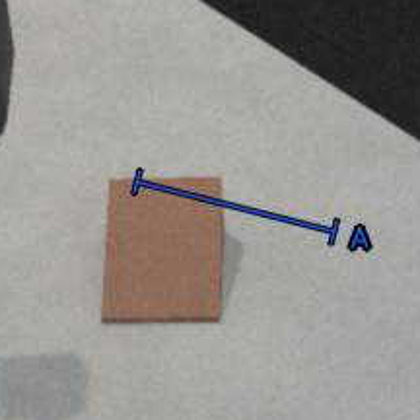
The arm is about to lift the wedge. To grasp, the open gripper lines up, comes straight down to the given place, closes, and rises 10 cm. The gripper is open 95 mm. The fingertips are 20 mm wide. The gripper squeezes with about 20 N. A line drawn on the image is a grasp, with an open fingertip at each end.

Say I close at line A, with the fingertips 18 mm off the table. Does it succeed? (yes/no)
no
